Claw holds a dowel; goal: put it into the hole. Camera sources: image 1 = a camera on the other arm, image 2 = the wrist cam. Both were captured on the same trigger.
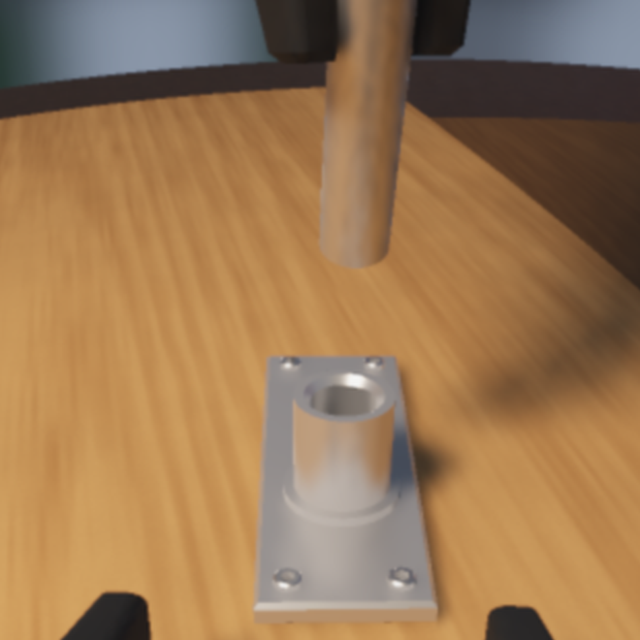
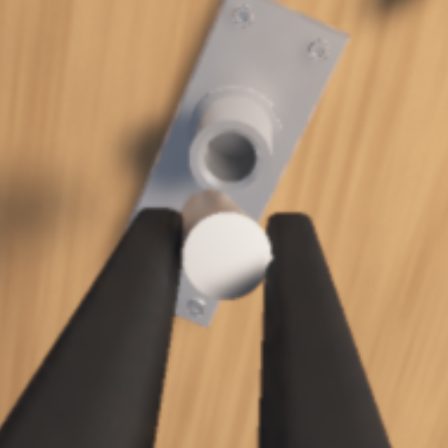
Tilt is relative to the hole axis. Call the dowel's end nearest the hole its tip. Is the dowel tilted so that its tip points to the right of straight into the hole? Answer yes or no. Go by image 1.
no

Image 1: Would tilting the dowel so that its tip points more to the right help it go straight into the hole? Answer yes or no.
yes

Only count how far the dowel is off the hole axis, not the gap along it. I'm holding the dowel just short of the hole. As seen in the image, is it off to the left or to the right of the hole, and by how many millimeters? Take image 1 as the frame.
To the right, 1.0 mm

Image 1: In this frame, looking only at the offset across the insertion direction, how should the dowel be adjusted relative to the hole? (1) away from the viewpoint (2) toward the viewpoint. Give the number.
2

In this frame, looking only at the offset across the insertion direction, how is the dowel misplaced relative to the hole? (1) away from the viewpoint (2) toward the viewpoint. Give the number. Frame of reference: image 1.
1

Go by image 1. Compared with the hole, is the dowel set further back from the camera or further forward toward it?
Further back

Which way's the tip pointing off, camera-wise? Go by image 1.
Away from the camera.

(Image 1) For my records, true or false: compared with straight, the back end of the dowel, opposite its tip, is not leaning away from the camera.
True

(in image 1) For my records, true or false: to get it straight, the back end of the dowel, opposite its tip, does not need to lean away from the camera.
False
